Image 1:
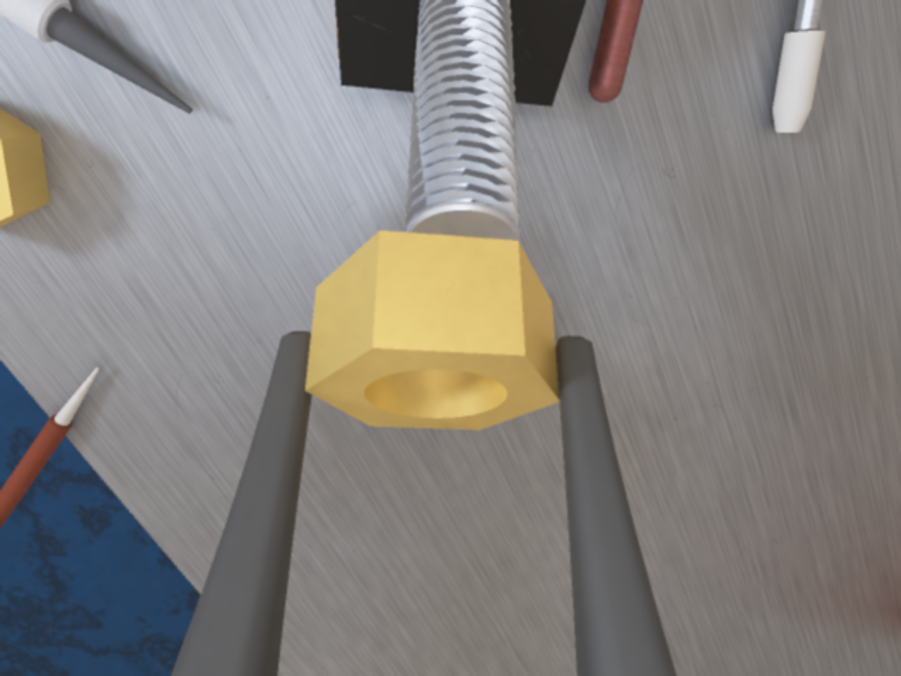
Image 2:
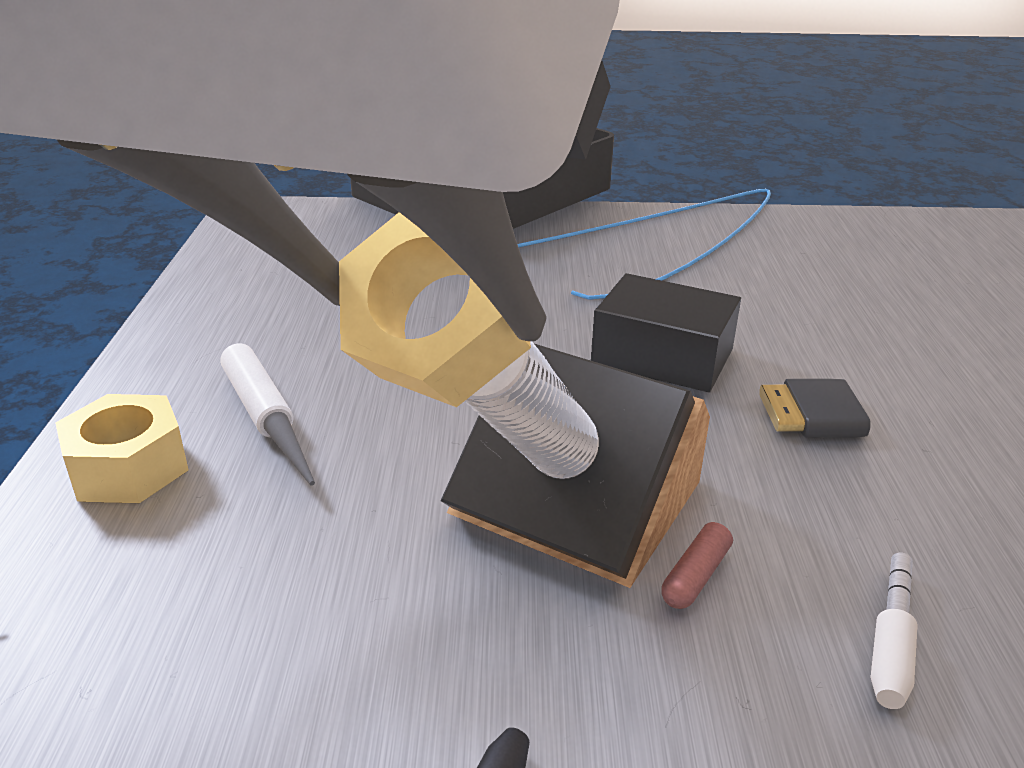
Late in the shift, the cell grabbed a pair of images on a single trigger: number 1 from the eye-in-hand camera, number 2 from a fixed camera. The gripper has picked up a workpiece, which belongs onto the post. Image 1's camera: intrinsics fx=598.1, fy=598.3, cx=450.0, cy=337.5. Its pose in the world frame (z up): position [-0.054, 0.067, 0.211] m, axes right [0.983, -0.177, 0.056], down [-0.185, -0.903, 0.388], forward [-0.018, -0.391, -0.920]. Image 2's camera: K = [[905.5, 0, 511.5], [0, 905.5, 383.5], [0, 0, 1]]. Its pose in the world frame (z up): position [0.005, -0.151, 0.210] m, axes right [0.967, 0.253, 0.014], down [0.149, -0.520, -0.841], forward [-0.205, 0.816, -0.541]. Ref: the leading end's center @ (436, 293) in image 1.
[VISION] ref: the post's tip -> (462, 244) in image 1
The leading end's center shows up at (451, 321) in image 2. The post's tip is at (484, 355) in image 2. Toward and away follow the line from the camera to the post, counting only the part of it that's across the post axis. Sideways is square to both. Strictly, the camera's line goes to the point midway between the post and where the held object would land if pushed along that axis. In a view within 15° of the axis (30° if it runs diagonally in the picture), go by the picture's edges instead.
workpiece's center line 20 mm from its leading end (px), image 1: (435, 394)
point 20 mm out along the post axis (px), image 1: (461, 332)
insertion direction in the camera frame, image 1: [0.02, -0.89, 0.46]
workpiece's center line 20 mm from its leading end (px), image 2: (418, 287)
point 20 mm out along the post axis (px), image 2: (455, 323)
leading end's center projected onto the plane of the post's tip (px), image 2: (470, 342)
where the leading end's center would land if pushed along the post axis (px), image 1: (438, 236)

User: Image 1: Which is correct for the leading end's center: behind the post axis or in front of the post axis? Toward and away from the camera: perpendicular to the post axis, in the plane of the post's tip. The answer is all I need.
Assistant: in front

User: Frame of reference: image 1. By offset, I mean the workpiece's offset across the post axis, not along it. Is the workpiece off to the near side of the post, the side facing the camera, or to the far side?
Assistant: near

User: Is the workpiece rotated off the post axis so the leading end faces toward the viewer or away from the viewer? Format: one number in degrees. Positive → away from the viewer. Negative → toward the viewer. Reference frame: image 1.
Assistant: -2

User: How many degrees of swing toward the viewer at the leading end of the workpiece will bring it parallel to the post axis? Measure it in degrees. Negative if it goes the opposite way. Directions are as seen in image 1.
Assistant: -2

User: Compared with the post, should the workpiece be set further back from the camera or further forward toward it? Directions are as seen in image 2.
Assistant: Further forward
